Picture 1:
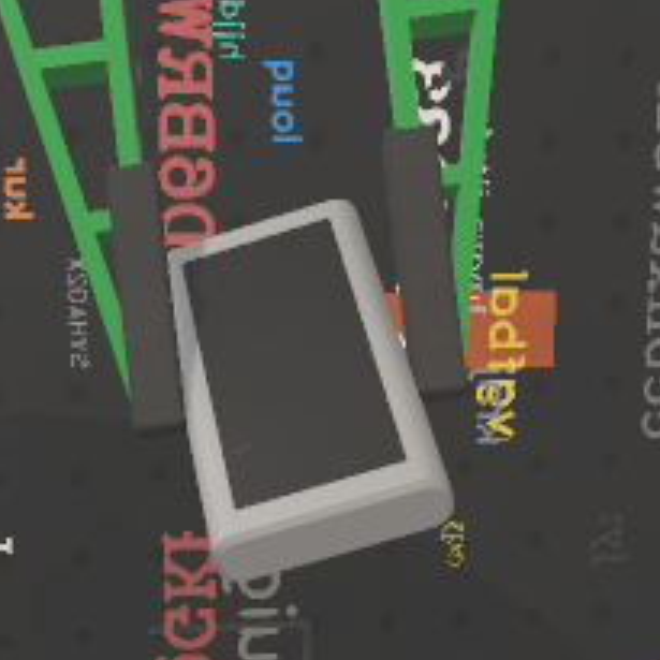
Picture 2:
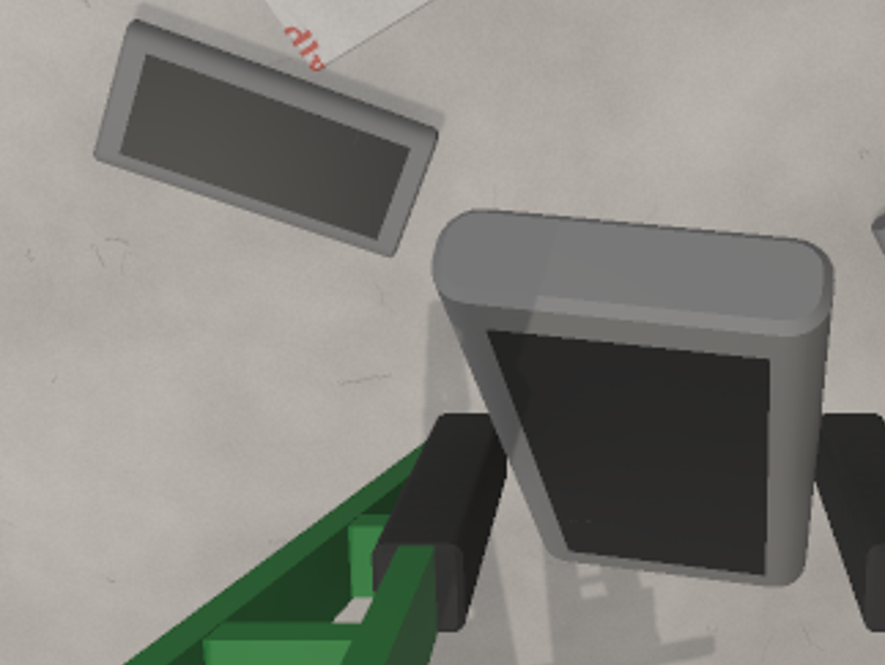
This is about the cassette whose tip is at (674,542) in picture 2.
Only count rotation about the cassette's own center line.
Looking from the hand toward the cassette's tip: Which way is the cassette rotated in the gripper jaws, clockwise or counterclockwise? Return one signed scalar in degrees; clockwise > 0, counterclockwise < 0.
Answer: +9
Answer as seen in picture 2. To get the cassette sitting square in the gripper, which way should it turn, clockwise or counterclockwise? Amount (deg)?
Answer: Counterclockwise, 9°
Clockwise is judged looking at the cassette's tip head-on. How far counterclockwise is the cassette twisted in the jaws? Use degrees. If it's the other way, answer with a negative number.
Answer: +9
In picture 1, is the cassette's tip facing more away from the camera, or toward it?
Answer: Toward
